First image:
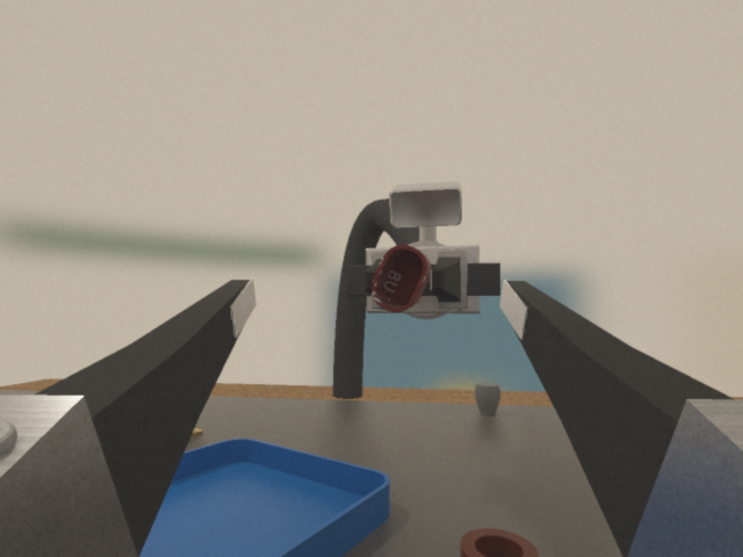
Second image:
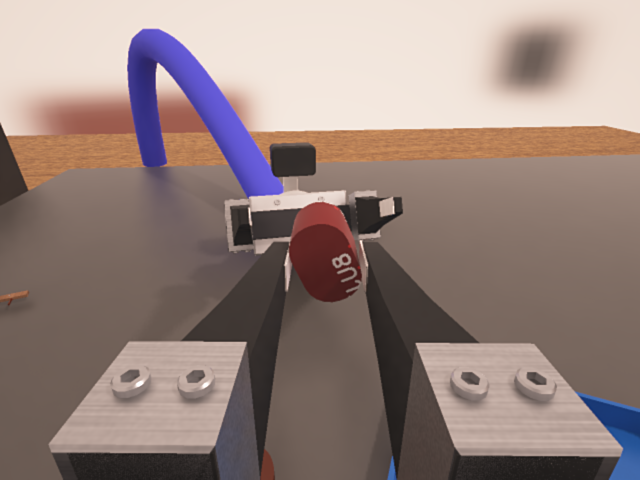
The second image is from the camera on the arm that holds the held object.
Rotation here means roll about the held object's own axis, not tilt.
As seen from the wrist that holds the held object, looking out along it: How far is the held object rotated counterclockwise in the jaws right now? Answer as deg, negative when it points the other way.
24
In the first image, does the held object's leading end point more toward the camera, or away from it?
Toward
